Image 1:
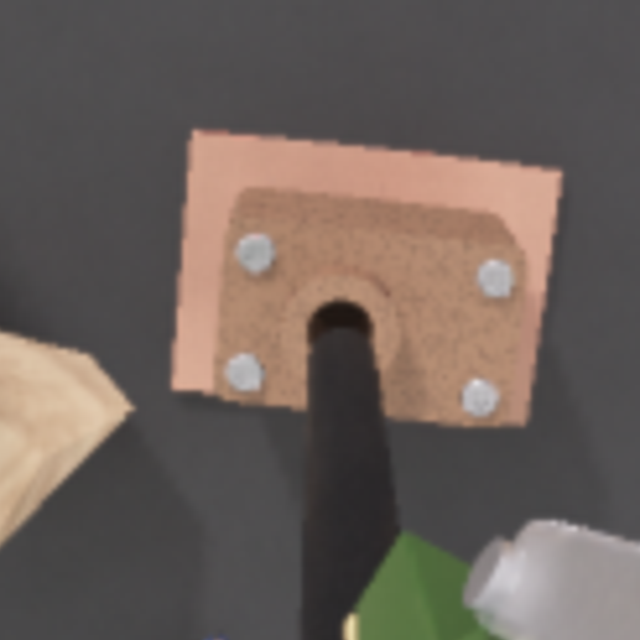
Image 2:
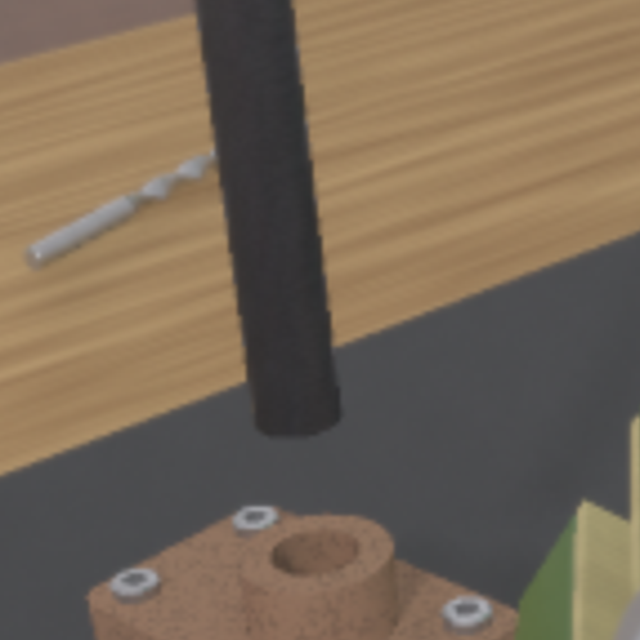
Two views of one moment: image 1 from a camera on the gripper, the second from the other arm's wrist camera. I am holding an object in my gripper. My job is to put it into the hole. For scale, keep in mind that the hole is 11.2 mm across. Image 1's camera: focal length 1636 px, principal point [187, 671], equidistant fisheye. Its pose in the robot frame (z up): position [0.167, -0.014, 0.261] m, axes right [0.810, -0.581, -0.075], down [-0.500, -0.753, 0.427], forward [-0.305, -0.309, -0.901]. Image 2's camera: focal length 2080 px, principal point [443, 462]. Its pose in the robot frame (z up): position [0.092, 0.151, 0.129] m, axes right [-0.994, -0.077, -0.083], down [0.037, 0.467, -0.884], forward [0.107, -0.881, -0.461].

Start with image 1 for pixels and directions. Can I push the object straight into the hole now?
Yes. It's lined up and straight, so push it straight in.
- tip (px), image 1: [342, 361]
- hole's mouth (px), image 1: [340, 333]
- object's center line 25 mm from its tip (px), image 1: [344, 407]
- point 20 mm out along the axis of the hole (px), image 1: [342, 364]
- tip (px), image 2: [297, 418]
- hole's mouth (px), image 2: [315, 552]
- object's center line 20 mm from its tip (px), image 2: [277, 262]
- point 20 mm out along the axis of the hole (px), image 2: [296, 406]
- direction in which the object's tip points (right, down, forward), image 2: [0.08, 0.88, 0.46]
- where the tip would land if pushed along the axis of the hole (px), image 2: [315, 552]
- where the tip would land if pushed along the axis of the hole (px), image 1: [340, 333]
